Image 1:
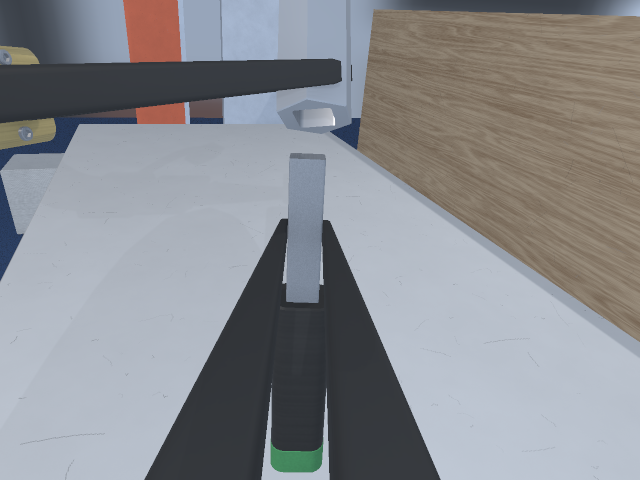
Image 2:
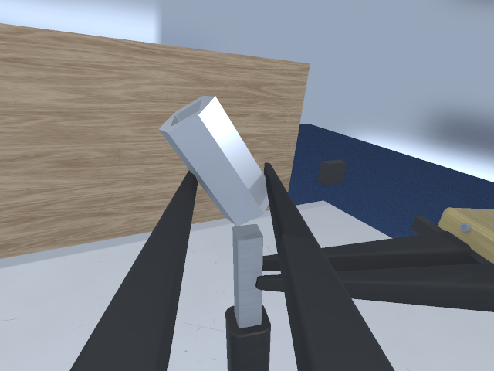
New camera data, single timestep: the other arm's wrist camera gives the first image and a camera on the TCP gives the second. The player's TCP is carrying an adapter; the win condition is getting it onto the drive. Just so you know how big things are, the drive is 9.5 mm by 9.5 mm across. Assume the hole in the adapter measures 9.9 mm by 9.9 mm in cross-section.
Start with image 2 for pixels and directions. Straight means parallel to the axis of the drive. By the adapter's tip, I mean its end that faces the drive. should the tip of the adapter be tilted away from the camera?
no

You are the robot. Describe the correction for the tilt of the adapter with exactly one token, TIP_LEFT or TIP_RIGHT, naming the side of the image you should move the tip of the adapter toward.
TIP_LEFT

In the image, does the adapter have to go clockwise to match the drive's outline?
No.

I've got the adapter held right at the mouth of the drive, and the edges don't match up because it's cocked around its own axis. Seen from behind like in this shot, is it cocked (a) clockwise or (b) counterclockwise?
a

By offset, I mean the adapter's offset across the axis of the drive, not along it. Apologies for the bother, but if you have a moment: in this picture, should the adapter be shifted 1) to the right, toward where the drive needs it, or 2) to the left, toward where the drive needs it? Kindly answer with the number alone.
2

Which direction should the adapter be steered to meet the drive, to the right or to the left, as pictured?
It should be steered to the left.

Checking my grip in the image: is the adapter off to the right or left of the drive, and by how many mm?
Right, 0.7 mm

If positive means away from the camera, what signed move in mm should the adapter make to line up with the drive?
-1.7 mm
